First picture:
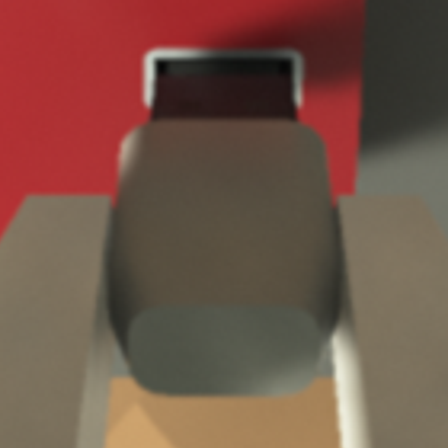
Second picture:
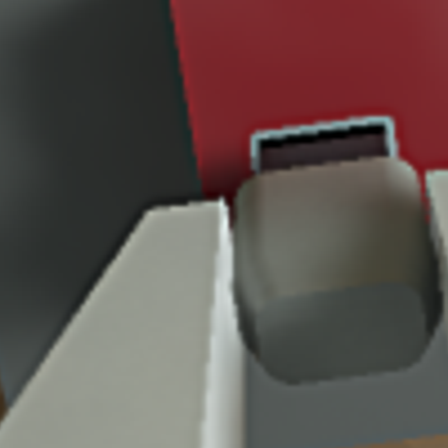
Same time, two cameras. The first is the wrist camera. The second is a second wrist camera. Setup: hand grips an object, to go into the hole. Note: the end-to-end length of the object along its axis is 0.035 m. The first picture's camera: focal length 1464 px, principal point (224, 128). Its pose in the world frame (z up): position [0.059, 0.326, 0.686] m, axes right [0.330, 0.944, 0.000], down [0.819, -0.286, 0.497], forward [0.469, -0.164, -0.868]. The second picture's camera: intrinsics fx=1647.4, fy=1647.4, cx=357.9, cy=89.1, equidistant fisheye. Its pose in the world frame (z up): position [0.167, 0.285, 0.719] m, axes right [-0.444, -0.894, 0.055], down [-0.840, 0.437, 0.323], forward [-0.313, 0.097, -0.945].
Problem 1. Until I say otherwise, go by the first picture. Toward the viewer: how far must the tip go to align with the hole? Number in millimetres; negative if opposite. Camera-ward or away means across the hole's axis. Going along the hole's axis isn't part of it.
0

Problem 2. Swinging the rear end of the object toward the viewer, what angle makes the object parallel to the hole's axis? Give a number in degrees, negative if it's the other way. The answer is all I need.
0
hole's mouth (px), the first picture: (223, 80)
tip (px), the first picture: (223, 96)
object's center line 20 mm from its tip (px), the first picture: (223, 226)
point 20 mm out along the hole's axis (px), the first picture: (223, 205)
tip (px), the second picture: (324, 162)
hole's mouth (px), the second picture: (324, 153)
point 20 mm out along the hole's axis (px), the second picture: (333, 240)
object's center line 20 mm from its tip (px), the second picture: (333, 252)
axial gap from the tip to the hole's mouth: 3 mm
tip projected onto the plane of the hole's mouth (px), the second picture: (323, 152)
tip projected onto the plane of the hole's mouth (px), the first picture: (223, 81)
